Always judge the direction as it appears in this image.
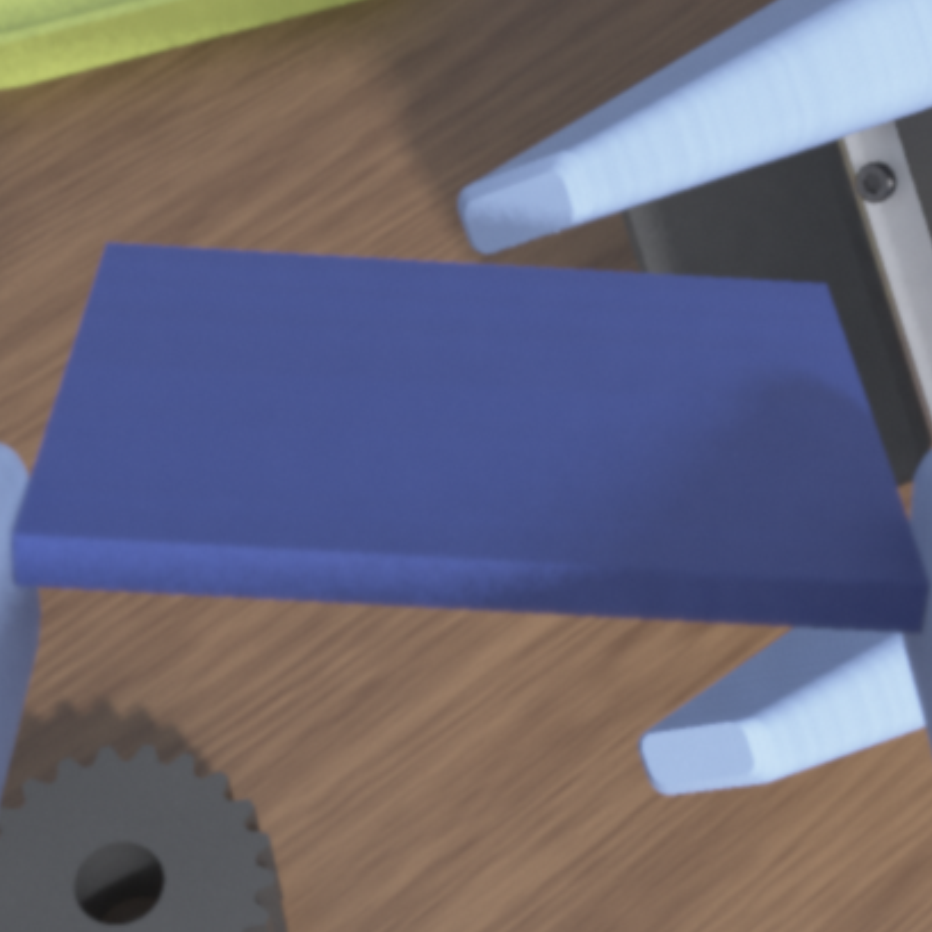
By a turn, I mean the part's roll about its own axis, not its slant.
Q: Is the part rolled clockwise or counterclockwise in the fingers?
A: Clockwise
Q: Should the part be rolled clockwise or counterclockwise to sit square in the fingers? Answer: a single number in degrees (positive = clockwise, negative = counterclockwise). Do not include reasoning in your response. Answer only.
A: -4
